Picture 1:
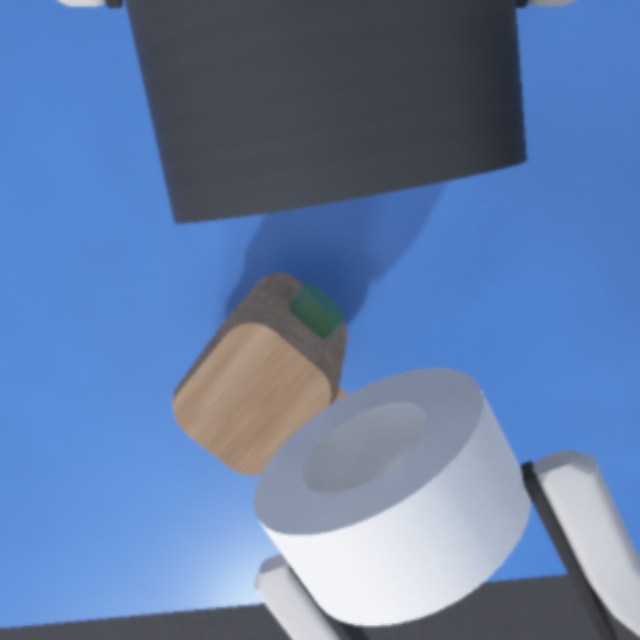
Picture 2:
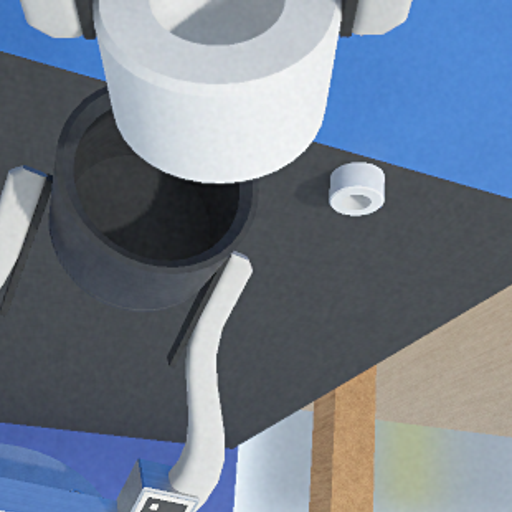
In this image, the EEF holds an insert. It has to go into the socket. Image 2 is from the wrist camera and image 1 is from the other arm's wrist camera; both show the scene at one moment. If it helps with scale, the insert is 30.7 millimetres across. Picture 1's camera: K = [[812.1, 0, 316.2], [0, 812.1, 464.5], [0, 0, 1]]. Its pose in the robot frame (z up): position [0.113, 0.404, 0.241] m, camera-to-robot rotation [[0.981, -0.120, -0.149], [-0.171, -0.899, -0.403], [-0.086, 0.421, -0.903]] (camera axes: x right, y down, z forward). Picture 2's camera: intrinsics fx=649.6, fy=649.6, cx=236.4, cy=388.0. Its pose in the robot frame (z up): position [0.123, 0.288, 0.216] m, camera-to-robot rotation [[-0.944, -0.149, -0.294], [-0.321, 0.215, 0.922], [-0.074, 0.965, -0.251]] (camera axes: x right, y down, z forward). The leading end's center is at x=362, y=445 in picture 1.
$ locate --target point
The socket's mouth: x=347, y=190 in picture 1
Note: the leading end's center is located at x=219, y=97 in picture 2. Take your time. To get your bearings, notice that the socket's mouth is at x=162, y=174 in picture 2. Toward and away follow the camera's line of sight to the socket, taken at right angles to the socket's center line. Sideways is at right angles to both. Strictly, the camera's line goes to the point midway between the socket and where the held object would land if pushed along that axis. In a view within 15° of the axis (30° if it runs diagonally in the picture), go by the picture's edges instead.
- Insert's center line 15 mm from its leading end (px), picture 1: x=416, y=534
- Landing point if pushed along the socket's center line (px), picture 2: x=174, y=186
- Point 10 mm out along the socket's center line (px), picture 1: x=360, y=282
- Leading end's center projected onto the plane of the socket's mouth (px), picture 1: x=323, y=195
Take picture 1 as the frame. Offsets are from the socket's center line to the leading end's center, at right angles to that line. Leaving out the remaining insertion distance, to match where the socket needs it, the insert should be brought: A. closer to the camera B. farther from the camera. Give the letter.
B
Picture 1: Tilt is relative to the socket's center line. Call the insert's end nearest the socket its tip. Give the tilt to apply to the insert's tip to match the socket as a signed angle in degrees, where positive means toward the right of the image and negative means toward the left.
+19°
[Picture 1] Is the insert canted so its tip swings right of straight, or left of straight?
Left
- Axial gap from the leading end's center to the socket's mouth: 29 mm
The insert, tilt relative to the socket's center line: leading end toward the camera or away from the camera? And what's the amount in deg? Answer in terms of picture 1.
Toward, 10°
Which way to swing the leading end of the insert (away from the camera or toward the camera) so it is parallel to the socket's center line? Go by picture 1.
Away
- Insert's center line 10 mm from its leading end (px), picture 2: x=218, y=36
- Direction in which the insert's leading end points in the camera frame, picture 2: [-0.01, 0.38, 0.93]
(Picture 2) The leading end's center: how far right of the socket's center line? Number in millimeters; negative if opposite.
3
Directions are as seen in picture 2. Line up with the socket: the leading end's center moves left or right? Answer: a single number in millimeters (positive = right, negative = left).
-3
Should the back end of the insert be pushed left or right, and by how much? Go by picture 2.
Right, 21°
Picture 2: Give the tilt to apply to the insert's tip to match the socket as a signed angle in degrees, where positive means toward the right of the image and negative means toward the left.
-21°
